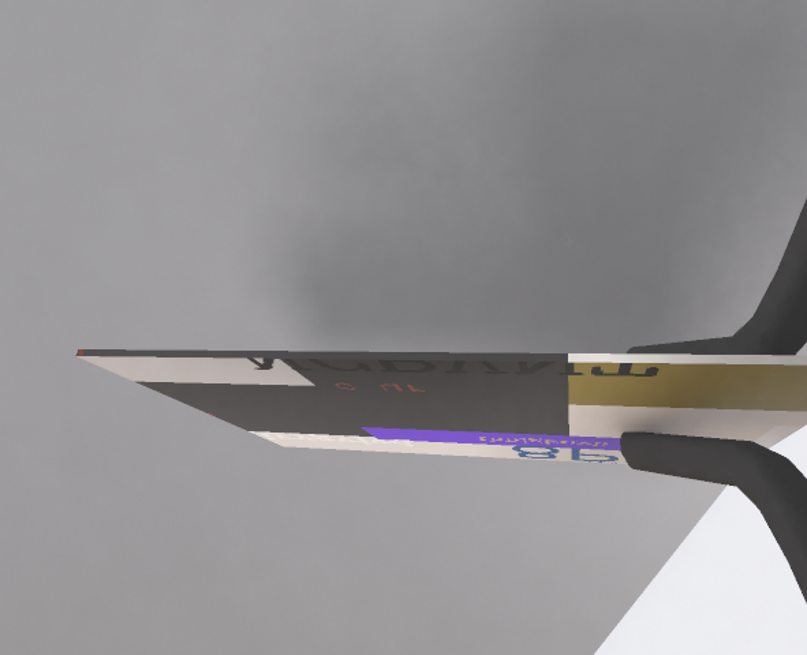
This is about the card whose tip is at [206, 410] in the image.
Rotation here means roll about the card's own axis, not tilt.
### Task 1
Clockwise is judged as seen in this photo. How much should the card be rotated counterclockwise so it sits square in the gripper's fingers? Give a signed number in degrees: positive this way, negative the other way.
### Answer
15
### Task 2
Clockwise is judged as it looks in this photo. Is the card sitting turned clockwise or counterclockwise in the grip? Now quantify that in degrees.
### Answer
clockwise, 15 deg
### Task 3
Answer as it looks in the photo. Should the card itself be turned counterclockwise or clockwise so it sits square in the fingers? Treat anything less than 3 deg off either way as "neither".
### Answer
counterclockwise
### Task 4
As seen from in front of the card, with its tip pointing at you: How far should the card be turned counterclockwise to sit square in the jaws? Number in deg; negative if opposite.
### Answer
-15
